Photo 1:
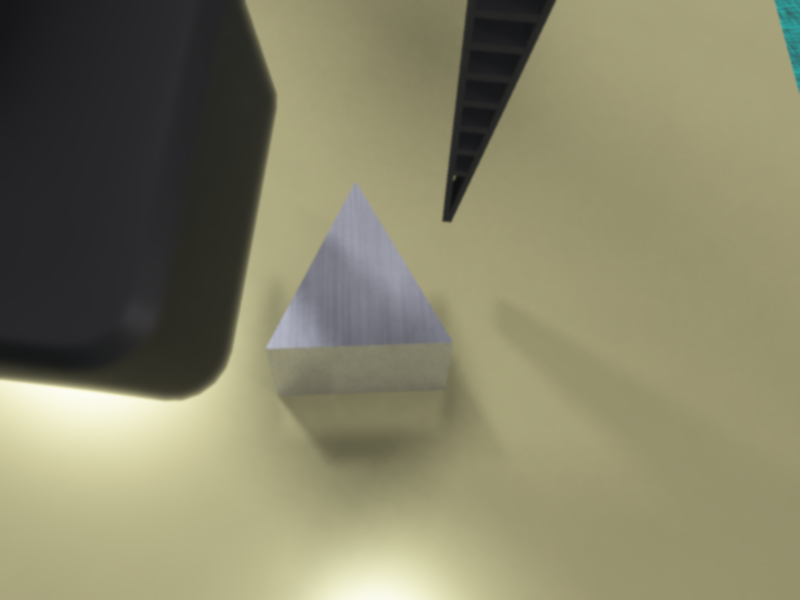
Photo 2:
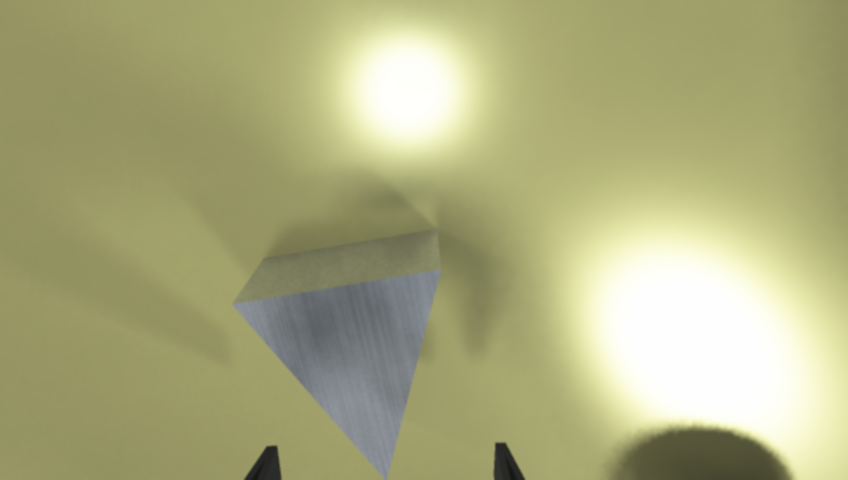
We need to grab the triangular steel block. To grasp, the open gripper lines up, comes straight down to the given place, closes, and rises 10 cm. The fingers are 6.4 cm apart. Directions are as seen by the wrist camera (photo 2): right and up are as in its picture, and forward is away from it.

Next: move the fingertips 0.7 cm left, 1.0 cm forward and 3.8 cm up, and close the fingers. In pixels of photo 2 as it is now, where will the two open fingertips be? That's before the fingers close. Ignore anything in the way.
[265, 328] and [467, 326]

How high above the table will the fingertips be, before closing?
0.9 cm

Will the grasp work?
Yes.

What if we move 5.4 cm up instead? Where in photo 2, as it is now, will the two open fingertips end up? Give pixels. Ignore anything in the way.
[279, 280] and [494, 277]

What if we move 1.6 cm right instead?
[333, 462] and [547, 459]

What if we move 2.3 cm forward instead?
[297, 434] and [485, 431]

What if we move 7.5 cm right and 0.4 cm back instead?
[533, 468] and [752, 464]
